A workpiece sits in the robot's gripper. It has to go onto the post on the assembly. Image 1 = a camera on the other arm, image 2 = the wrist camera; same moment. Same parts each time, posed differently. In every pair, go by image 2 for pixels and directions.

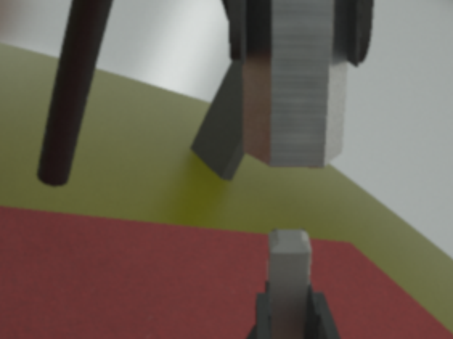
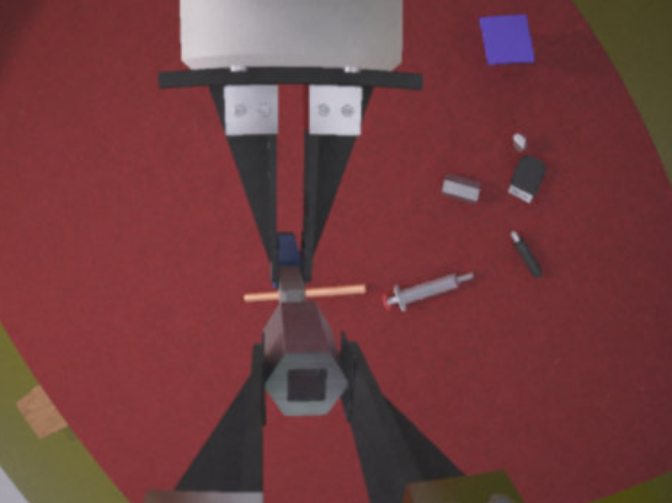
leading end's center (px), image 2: [297, 328]

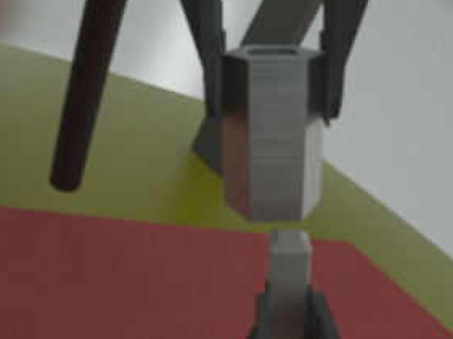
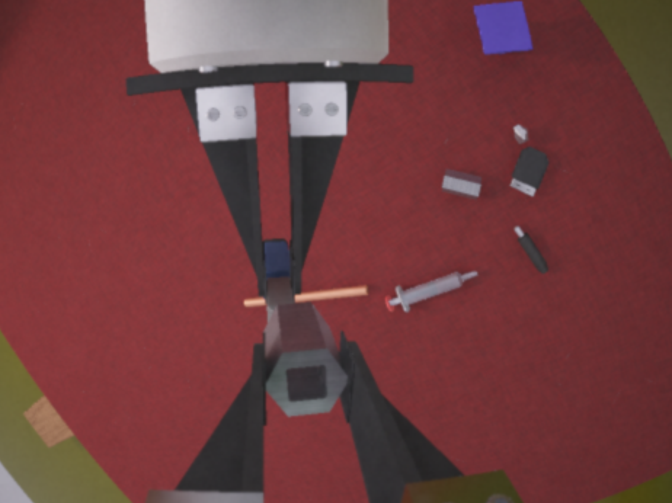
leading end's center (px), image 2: [296, 330]

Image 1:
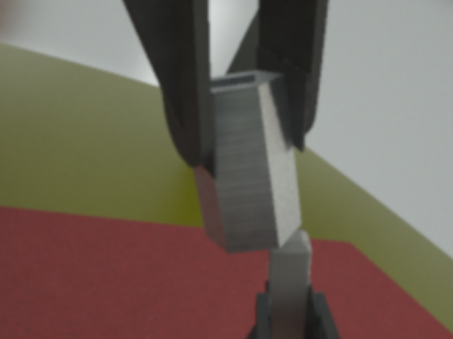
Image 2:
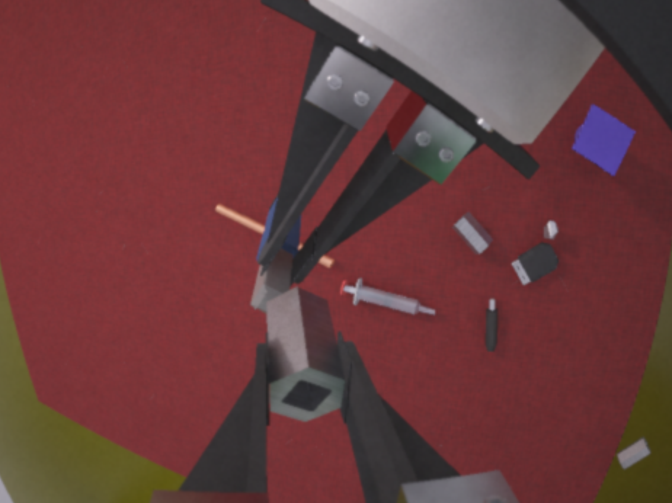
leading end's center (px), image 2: [296, 314]

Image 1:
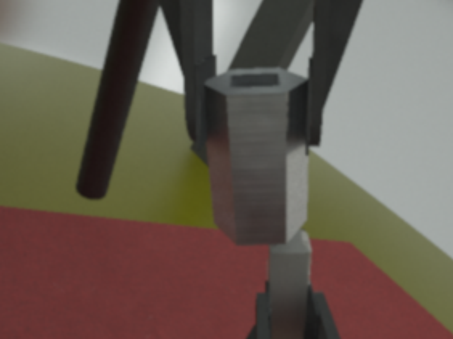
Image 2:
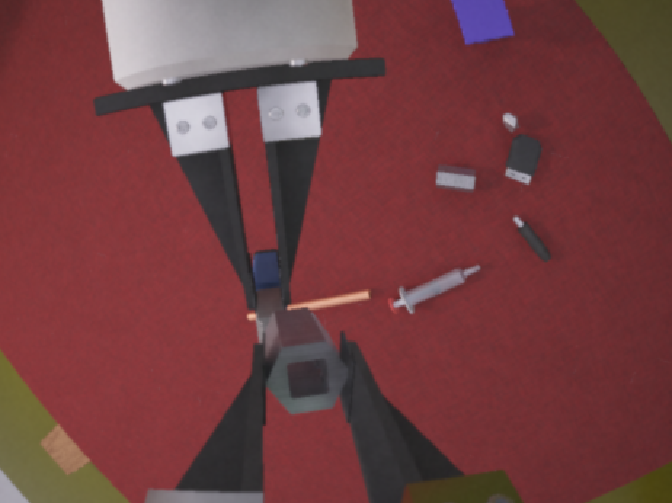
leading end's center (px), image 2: [294, 336]

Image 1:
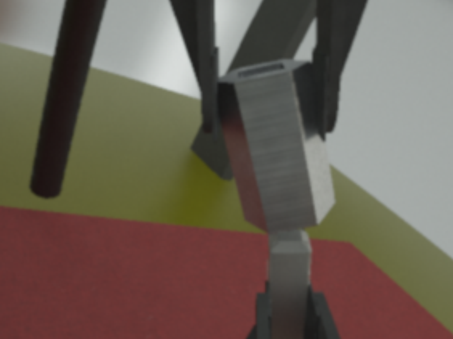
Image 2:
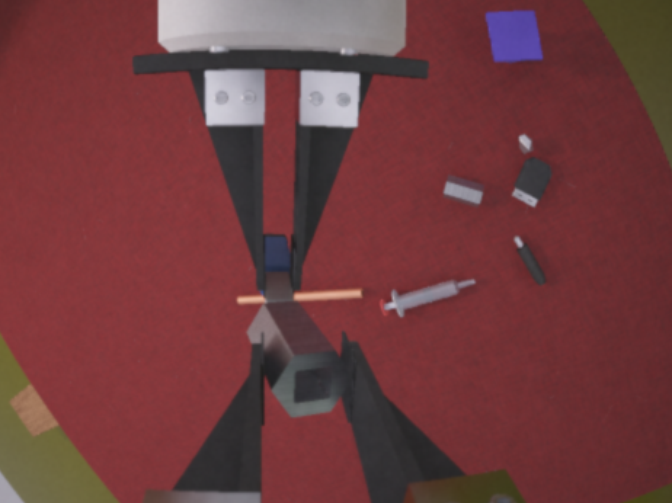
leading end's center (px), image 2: [279, 328]
